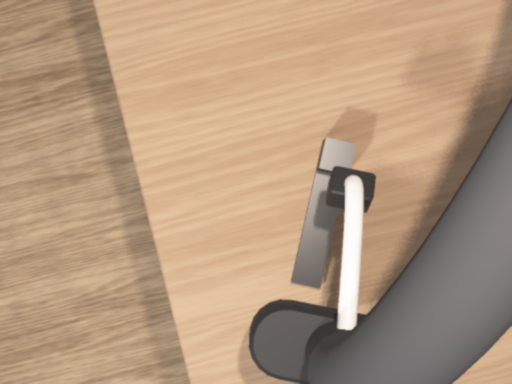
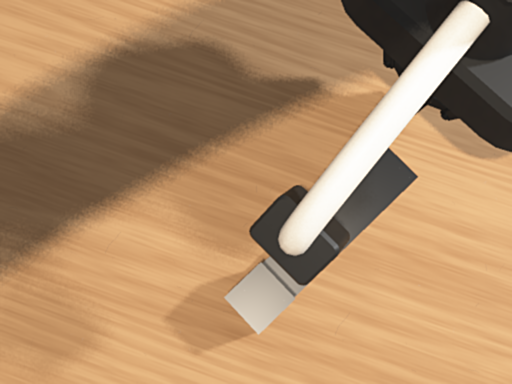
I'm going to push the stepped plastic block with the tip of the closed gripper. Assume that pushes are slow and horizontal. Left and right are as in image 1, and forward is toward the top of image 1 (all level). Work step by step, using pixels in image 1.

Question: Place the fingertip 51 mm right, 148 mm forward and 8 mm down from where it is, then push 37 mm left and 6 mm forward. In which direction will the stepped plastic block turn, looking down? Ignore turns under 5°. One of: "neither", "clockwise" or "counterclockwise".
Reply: Center of mass: (326, 193)
Path: (375, 169) to (336, 163)
Looking along the push, its line passes 31 mm right of the center of mass.
Pushing on the right turns it counterclockwise.
Answer: counterclockwise
